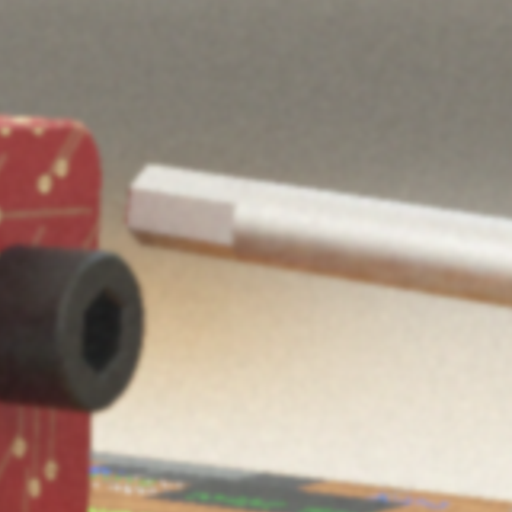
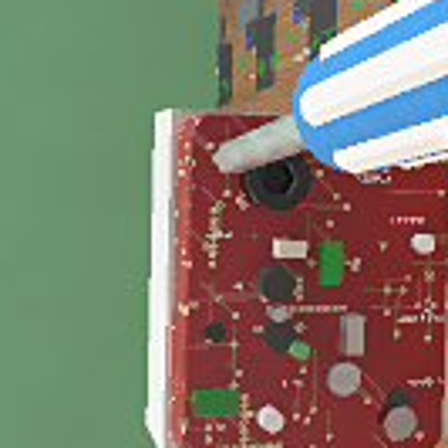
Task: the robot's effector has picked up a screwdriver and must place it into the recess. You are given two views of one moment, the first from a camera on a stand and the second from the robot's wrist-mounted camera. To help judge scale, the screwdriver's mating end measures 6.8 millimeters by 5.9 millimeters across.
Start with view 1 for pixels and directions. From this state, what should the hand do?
Tilt the screwdriver's tail end 5° toward the top of the picture and 7° to the near side, pivoting on its tip. Shift the screwdriver 1.09 cm toward the bottom of the picture and 0.29 cm to the near side. Then guide it straight in.
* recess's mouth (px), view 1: [104, 332]
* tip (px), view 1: [139, 204]
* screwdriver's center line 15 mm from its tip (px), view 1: [305, 231]
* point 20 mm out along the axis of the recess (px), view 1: [318, 353]
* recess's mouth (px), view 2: [279, 178]
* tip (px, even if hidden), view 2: [229, 159]
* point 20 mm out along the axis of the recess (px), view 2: [300, 180]
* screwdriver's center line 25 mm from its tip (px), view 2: [264, 145]
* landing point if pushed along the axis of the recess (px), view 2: [228, 159]
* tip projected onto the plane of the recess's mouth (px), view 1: [134, 204]
